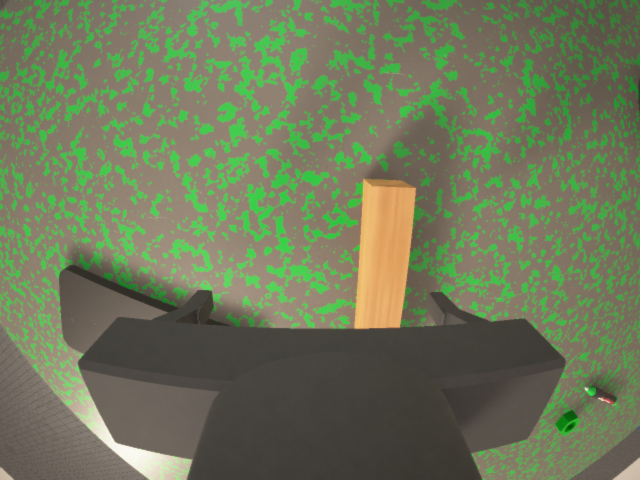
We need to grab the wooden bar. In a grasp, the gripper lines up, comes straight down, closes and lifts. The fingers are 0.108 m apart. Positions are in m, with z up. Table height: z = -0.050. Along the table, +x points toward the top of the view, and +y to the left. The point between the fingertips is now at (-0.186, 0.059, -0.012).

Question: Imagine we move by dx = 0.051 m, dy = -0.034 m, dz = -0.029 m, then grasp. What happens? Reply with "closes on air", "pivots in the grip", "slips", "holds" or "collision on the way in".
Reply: holds

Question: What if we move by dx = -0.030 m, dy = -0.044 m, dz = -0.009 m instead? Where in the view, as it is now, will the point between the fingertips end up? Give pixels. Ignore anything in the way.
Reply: (398, 338)

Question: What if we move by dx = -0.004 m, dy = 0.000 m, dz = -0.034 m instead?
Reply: (319, 279)

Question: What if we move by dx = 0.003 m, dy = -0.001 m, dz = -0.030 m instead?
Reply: (321, 271)

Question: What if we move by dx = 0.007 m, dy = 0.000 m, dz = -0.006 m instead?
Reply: (320, 283)

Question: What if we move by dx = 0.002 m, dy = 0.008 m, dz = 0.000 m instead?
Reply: (305, 298)

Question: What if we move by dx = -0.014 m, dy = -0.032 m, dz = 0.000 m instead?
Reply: (383, 324)

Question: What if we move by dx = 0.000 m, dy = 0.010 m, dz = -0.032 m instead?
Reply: (301, 275)
